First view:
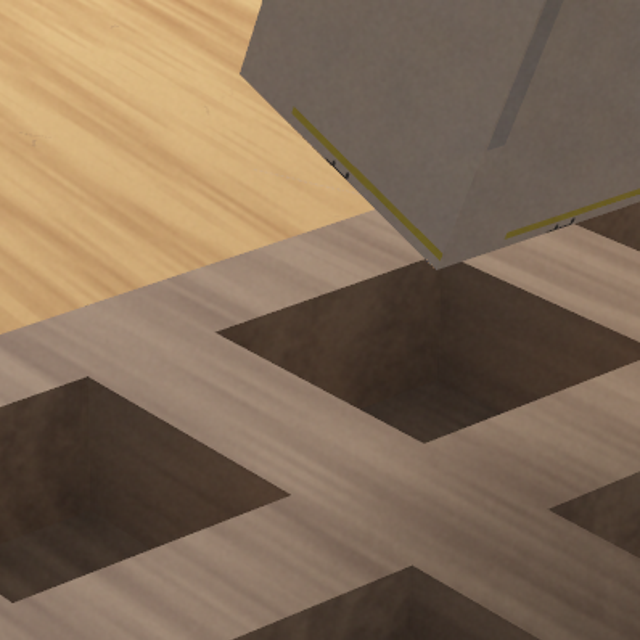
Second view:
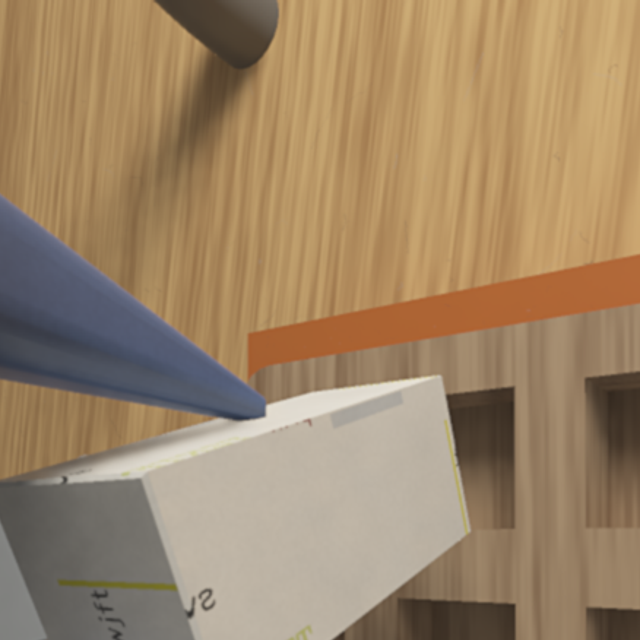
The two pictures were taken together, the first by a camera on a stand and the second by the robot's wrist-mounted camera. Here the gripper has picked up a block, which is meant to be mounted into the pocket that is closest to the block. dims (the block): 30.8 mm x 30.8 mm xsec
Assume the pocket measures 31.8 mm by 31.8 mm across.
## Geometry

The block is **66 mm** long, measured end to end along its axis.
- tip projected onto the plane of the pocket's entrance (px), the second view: [451, 470]
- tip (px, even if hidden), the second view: [391, 459]
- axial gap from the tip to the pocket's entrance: 23 mm
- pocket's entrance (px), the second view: [453, 461]

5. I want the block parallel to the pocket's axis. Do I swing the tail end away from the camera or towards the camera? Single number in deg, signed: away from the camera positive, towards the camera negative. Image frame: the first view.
15
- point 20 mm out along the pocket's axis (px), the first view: [442, 160]
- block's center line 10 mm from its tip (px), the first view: [485, 55]
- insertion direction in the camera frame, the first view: [0.06, 0.88, 0.48]

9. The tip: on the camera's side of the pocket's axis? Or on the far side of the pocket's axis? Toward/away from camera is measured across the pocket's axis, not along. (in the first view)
camera's side
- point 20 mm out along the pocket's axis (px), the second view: [403, 451]
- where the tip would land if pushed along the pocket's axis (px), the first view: [443, 350]
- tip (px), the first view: [453, 136]
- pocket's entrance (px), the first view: [434, 341]
